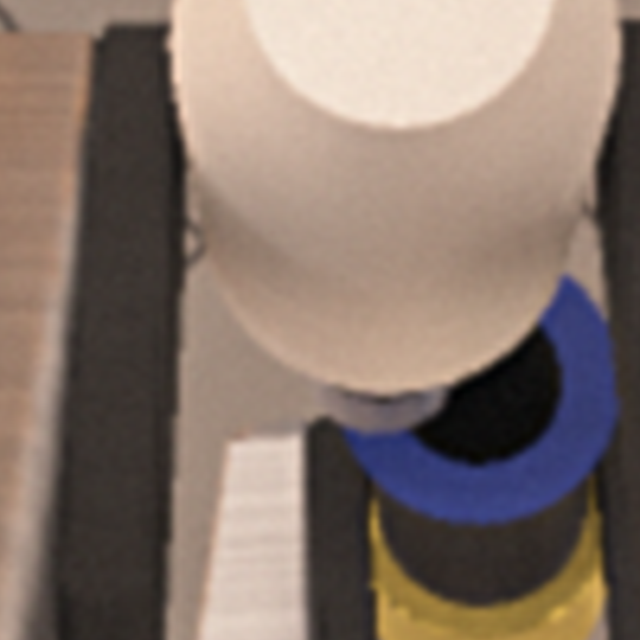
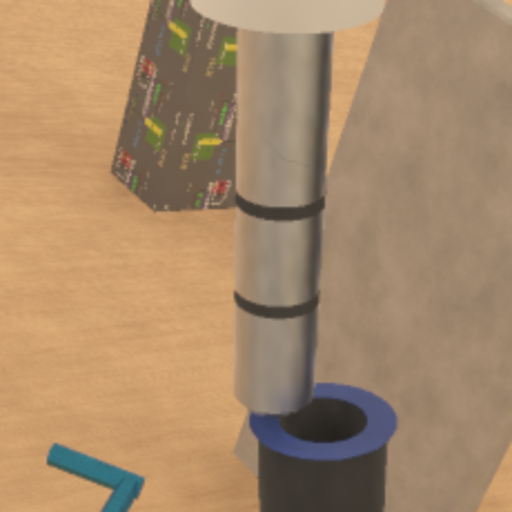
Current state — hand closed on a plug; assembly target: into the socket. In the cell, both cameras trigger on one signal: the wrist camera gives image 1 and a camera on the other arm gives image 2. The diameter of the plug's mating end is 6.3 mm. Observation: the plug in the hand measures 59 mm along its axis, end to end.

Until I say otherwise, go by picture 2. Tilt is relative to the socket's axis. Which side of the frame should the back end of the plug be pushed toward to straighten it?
Left
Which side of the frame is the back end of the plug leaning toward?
Right
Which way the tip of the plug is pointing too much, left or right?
It points too much to the left.
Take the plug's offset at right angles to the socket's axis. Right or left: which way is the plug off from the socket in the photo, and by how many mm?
Left, 3.9 mm
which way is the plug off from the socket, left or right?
left
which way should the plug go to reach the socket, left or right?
right
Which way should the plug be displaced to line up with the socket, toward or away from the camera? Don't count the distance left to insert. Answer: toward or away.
toward
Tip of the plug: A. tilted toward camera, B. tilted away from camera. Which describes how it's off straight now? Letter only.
B
